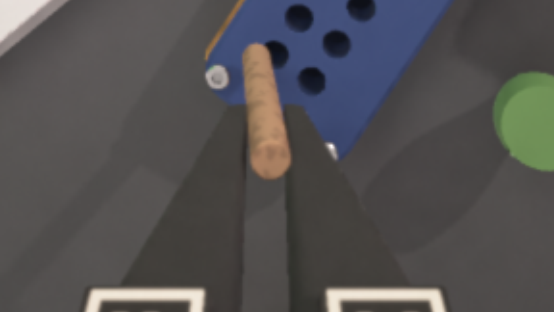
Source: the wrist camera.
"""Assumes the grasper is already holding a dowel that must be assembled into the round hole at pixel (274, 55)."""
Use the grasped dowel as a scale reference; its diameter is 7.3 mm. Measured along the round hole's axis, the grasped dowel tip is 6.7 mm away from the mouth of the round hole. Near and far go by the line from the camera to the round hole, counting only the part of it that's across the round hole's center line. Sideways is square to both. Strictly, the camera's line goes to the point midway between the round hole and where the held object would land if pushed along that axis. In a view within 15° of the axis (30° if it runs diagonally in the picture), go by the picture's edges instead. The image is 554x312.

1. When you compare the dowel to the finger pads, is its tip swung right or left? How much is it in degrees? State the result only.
left, 3.4°

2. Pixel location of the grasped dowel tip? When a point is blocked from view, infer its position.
(256, 57)

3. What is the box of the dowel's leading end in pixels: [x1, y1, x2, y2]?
[243, 44, 268, 69]

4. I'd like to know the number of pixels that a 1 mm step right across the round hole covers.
3.7

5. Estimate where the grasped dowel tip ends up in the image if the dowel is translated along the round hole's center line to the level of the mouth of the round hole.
(259, 49)
